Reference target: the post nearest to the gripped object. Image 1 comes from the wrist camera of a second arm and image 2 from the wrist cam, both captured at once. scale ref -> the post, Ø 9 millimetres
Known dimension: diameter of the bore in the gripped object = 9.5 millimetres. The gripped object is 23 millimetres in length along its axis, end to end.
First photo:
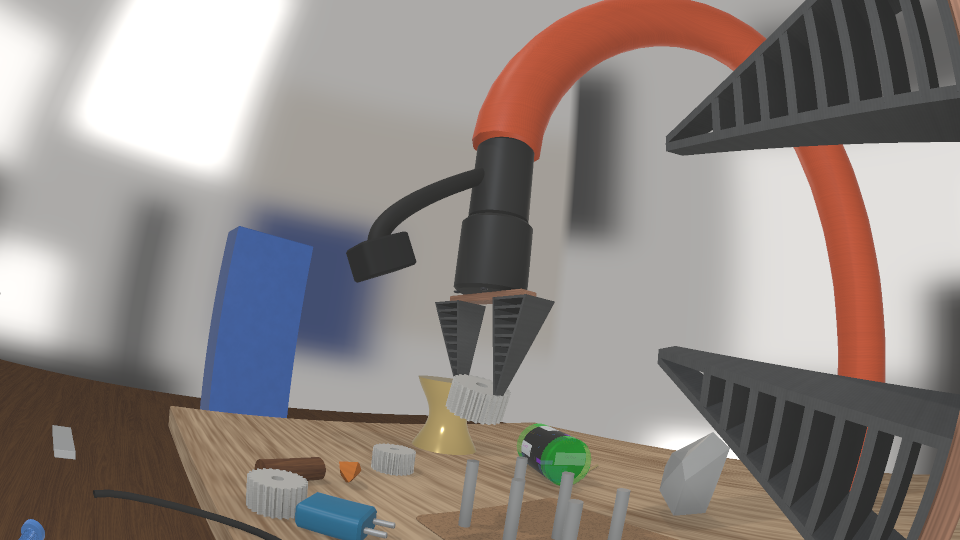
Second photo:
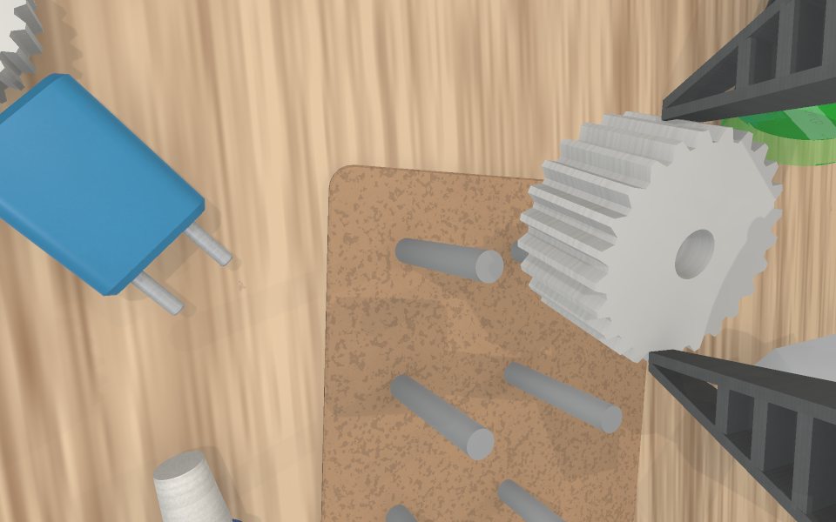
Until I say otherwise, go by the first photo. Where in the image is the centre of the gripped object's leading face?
[474, 412]
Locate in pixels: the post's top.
[473, 460]
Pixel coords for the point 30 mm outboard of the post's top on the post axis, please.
[478, 421]
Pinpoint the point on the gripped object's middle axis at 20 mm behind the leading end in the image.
[481, 388]
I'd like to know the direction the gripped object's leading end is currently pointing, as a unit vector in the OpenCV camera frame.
[-0.27, 0.96, 0.03]
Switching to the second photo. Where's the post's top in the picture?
[489, 266]
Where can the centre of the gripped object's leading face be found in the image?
[606, 218]
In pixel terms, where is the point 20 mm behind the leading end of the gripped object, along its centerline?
[682, 249]
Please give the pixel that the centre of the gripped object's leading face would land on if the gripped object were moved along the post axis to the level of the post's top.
[509, 214]
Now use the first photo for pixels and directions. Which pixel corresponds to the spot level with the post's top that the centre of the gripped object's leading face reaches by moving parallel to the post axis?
[468, 455]
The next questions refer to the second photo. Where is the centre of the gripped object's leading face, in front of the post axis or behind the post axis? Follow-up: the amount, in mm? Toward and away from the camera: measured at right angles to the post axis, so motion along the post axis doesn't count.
behind, 4.4 mm
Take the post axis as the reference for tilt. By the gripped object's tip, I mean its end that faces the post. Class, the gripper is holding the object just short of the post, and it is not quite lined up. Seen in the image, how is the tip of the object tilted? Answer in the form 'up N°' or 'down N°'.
up 15°
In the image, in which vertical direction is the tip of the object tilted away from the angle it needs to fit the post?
Up
